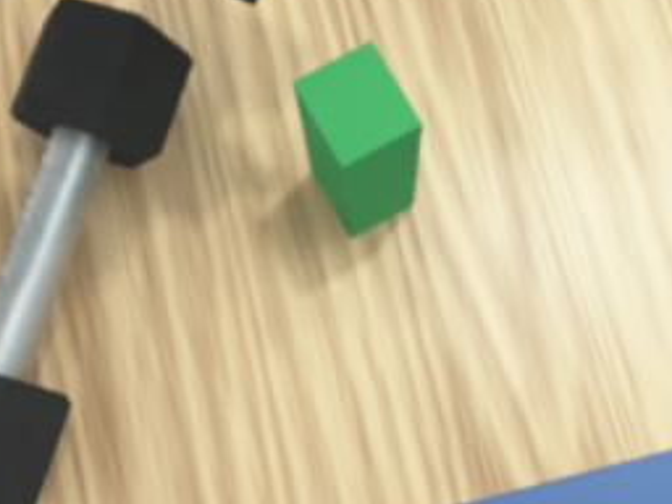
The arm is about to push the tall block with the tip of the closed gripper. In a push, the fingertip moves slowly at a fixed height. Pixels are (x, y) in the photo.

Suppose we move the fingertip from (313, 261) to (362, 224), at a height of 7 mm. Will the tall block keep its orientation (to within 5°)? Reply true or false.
false
